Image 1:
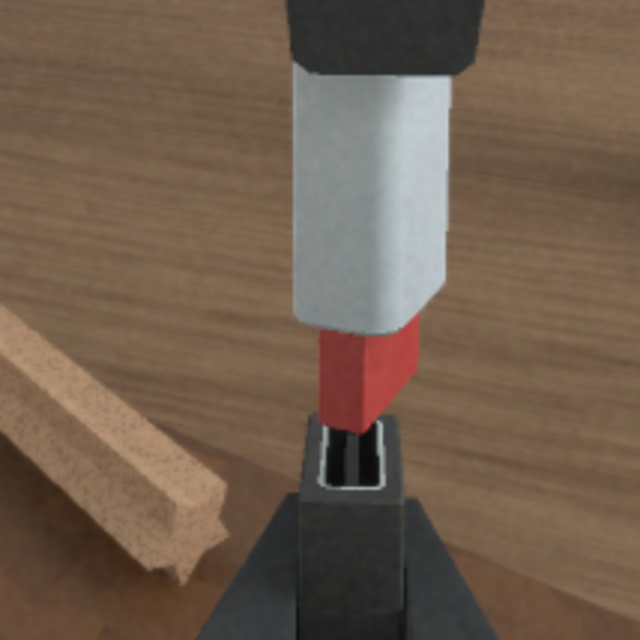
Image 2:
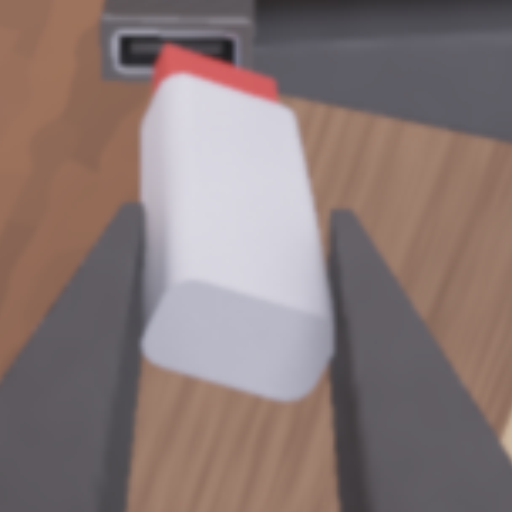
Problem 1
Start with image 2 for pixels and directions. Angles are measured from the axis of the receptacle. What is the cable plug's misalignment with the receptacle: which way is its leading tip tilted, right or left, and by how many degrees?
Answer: Left, 5 degrees
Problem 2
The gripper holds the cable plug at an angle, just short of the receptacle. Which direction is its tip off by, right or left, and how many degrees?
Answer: Left, 5 degrees
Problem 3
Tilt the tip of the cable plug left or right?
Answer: Right
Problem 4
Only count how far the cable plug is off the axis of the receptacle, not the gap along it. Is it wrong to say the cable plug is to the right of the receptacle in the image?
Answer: No
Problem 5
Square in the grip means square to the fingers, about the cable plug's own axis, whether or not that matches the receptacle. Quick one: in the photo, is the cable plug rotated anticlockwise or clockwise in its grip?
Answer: It's rotated clockwise in its grip.
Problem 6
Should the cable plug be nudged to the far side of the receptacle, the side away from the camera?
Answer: Yes
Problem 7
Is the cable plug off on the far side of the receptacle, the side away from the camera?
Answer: No
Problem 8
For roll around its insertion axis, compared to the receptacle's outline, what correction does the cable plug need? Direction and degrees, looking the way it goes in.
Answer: Counterclockwise 22°
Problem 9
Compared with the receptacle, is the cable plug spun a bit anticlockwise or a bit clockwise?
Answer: clockwise
